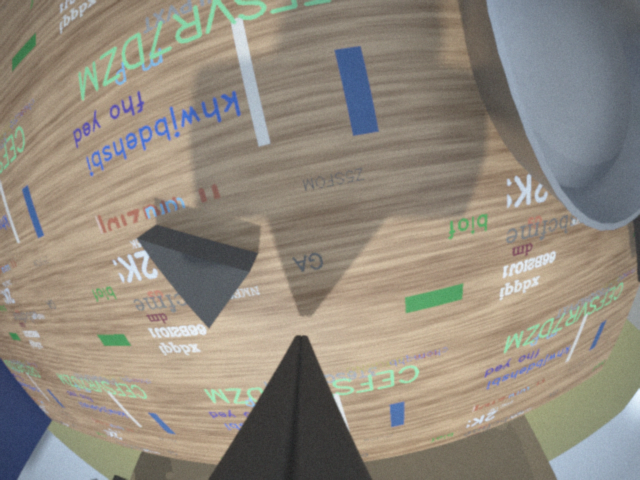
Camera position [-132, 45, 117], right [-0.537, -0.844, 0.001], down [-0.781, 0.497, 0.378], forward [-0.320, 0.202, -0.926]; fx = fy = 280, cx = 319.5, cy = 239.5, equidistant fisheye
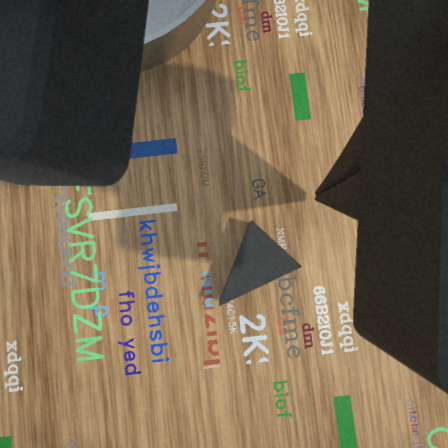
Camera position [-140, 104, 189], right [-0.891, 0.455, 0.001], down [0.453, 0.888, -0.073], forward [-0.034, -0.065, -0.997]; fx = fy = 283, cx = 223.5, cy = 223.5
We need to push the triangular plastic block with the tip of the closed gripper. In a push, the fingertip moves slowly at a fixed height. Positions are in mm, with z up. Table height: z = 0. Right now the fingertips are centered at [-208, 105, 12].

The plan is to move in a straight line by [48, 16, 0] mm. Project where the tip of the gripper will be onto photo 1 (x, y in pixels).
[214, 283]

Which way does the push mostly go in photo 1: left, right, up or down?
left

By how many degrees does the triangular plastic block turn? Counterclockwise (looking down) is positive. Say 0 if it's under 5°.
0
